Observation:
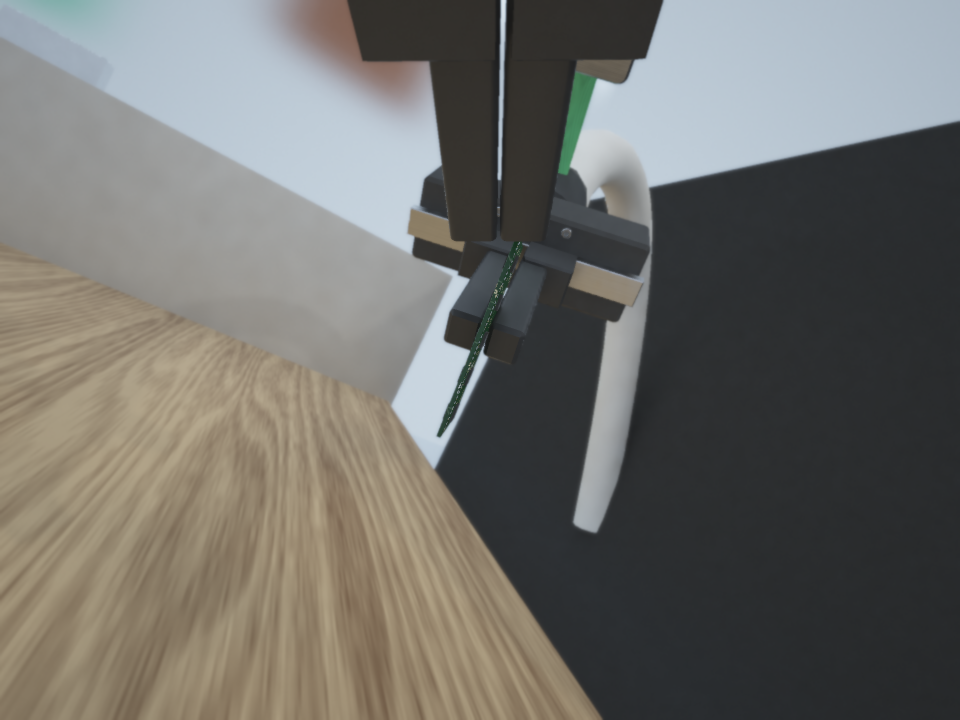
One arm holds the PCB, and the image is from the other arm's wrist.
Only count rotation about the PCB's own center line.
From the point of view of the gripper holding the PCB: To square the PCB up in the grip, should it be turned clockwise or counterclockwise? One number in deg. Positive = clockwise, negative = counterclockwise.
4
